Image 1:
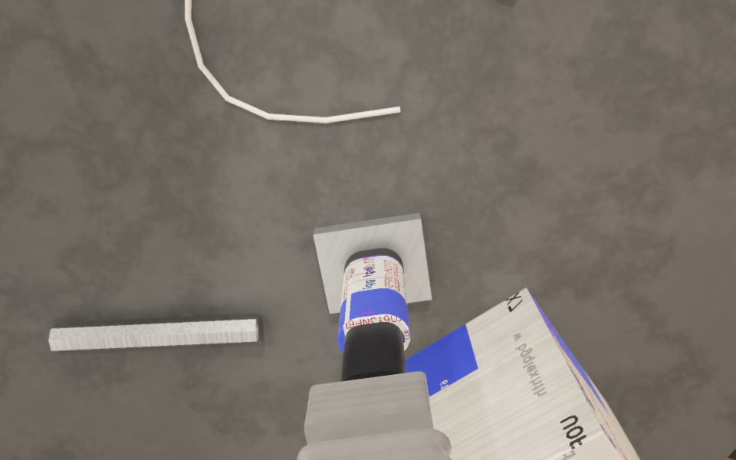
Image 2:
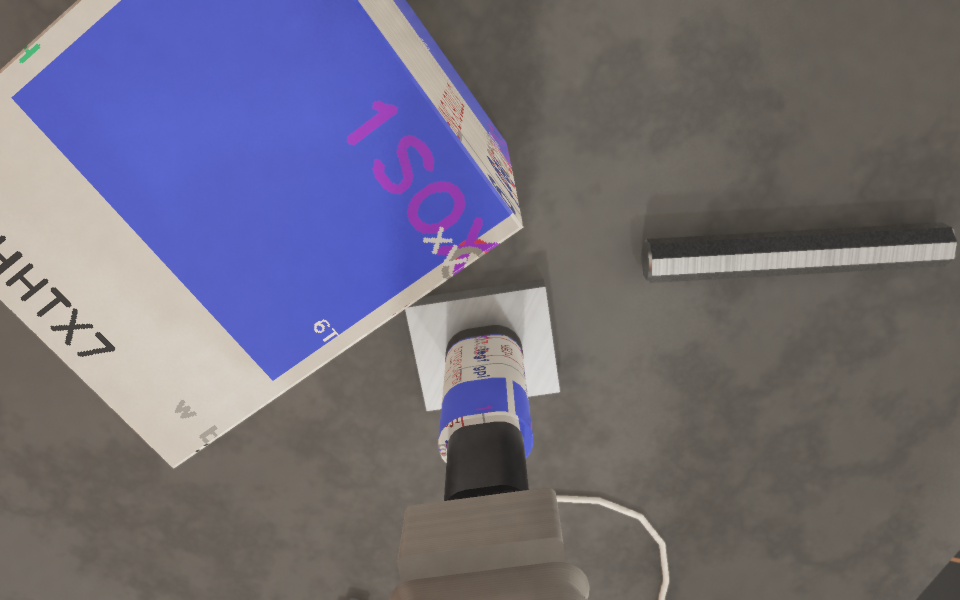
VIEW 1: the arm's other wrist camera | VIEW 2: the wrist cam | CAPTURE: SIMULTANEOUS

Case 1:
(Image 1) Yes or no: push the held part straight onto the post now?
Yes. It's lined up and straight, so guide it straight on.
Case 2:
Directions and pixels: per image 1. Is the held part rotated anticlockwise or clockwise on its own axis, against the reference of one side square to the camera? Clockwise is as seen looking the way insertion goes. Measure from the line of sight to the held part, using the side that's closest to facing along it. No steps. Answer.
Anticlockwise
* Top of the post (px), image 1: [373, 390]
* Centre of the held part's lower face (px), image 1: [373, 414]
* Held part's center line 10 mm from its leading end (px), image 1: [373, 439]
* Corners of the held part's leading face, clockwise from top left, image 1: [308, 385], [424, 369], [435, 441], [325, 455]
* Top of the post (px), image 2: [486, 510]
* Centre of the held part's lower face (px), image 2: [487, 543]
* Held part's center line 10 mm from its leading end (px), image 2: [488, 576]
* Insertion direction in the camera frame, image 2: [0.00, -0.37, 0.93]
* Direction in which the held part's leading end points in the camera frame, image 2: [0.00, -0.37, 0.93]
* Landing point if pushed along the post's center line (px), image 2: [487, 511]
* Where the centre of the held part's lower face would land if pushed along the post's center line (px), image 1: [373, 389]
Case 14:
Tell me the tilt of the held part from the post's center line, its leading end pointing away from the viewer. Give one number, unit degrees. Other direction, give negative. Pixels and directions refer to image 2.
0
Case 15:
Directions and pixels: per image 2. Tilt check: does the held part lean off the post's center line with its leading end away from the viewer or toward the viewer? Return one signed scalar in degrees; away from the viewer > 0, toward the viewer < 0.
0
